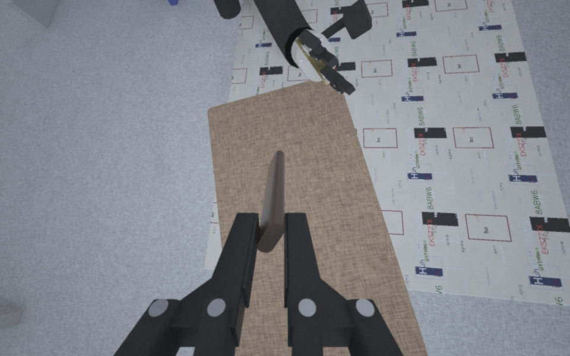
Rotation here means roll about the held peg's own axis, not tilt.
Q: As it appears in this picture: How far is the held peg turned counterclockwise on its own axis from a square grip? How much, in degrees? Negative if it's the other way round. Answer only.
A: -26

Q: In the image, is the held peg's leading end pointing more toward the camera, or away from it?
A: Away

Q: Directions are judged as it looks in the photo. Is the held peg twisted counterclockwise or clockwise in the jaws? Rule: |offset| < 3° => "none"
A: Clockwise

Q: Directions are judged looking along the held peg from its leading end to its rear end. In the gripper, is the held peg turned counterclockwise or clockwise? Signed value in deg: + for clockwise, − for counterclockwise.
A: -26
